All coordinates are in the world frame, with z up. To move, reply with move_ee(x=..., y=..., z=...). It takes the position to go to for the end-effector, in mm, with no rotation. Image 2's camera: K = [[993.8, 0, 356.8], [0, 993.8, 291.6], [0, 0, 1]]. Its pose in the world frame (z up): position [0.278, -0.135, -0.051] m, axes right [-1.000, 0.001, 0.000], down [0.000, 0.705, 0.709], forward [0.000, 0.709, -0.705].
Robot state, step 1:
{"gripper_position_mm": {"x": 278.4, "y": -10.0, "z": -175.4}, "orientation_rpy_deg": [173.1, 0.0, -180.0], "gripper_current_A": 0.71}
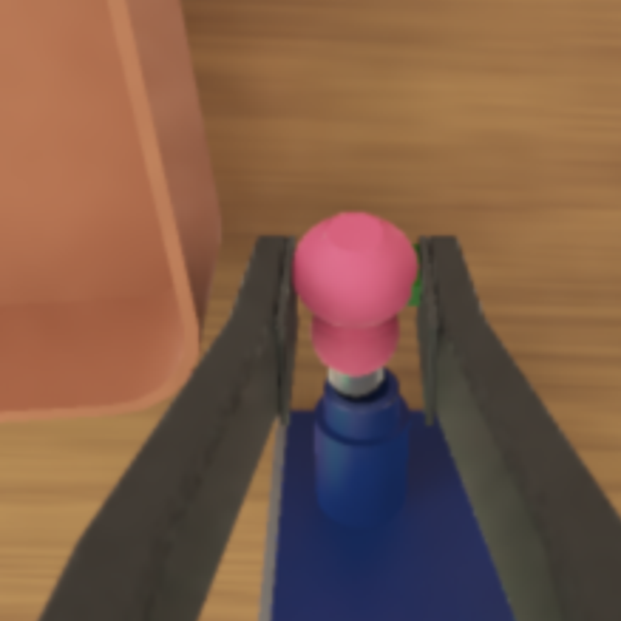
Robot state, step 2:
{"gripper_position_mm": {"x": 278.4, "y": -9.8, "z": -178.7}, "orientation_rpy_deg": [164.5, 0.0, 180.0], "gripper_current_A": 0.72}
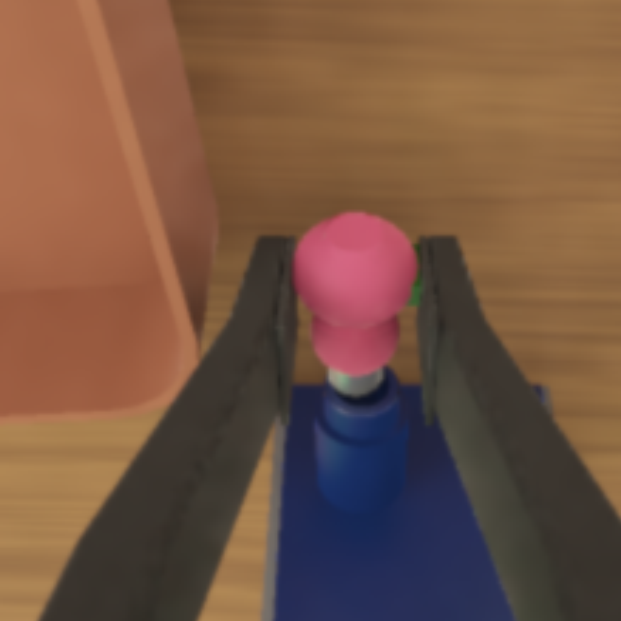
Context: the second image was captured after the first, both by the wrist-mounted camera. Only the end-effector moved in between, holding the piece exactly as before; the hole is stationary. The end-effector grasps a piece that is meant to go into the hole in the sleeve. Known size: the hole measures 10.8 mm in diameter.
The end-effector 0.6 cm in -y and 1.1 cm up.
move_ee(x=278.4, y=-15.8, z=-167.7)
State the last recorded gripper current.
0.72 A
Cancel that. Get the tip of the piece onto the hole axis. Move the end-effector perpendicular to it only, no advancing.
move_ee(x=277.1, y=-9.8, z=-177.1)
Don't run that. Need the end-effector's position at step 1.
{"x": 278.4, "y": -10.0, "z": -175.4}
